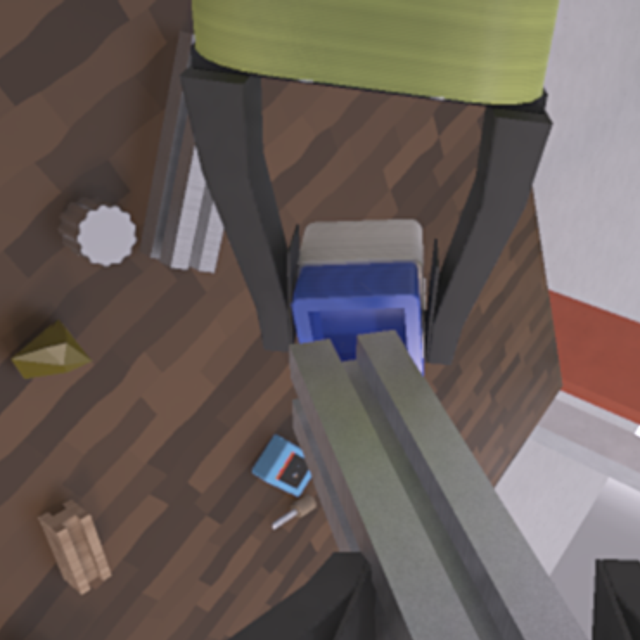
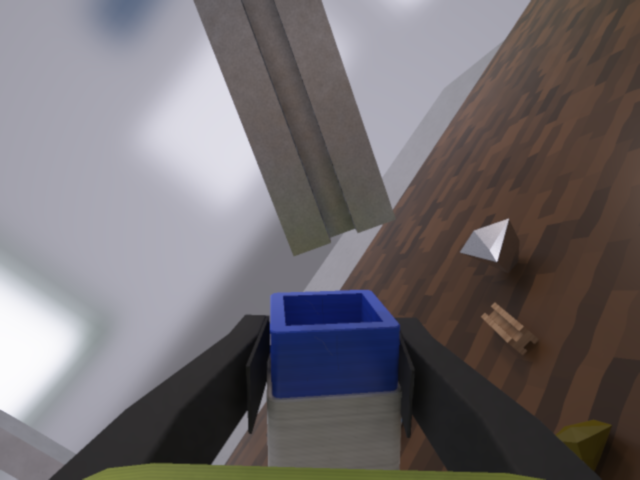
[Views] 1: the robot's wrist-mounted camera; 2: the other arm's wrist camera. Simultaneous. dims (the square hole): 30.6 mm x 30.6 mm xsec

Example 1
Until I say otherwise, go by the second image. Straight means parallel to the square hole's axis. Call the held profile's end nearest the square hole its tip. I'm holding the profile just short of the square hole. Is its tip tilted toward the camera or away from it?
Away from the camera.
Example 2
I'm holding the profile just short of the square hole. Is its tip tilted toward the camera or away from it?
Away from the camera.
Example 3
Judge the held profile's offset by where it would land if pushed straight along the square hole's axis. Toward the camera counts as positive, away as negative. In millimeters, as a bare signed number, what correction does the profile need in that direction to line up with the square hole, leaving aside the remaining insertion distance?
-8.7
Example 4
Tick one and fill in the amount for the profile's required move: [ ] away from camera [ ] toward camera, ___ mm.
Away from camera, 8.7 mm
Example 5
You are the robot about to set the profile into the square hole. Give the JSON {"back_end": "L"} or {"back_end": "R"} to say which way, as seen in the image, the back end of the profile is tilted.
{"back_end": "L"}
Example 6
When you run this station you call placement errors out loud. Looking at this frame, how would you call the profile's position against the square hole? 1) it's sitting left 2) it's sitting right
2
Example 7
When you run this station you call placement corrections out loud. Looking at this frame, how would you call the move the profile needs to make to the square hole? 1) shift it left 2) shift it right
1
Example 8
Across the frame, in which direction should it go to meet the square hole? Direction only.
left
